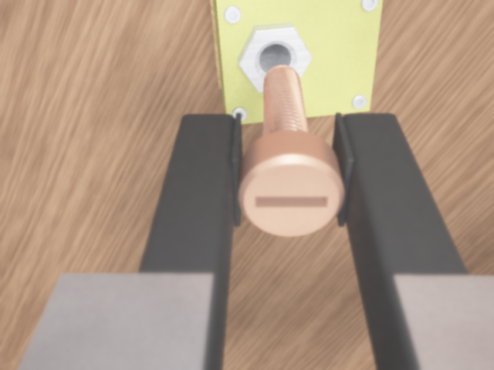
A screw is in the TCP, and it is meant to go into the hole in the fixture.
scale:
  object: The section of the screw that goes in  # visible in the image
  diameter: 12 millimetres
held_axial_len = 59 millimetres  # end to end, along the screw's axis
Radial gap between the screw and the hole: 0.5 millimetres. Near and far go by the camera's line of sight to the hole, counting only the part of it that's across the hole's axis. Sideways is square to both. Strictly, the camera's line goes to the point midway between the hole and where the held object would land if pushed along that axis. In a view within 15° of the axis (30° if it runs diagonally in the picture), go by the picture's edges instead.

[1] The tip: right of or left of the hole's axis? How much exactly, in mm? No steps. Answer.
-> left, 1 mm

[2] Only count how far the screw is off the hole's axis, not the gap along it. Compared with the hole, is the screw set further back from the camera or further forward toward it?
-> Further forward
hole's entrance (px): (276, 61)
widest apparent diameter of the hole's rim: 33 px
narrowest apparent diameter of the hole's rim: 30 px
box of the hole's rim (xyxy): [259, 45, 292, 77]
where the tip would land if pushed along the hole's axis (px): (264, 38)
